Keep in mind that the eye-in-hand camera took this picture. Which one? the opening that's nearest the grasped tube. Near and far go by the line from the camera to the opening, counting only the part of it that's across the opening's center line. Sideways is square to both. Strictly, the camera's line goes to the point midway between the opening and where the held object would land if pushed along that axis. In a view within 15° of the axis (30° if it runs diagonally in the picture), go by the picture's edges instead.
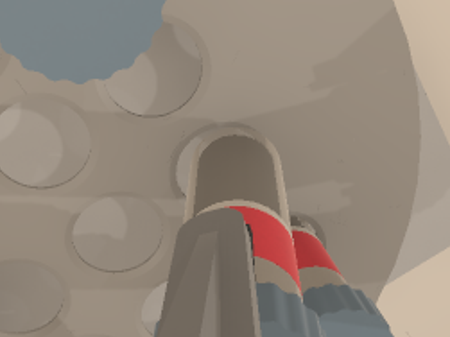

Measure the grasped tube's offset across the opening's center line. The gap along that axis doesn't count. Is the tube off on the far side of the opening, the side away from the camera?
No

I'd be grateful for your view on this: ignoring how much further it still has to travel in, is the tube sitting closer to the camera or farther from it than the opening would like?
closer

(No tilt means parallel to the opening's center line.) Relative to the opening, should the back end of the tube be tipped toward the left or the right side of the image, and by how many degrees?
Toward the right side, 11 degrees

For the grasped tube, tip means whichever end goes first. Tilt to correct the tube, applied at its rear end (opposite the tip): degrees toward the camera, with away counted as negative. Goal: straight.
-7°

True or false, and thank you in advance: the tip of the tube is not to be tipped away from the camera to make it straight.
True

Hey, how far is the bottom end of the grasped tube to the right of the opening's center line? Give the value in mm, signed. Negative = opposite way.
4

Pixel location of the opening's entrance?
(222, 171)

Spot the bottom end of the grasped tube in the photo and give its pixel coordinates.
(235, 167)

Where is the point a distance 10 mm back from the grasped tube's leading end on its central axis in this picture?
(235, 185)

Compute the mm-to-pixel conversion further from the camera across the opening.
3.3

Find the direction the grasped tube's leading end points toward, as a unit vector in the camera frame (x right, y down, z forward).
[0.03, -0.45, 0.89]

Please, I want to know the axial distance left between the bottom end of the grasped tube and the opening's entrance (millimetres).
3

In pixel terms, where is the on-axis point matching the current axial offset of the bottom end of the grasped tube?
(224, 176)

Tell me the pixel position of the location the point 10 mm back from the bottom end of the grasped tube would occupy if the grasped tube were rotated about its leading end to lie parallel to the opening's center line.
(245, 185)

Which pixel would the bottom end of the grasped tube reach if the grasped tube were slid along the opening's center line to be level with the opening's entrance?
(232, 162)
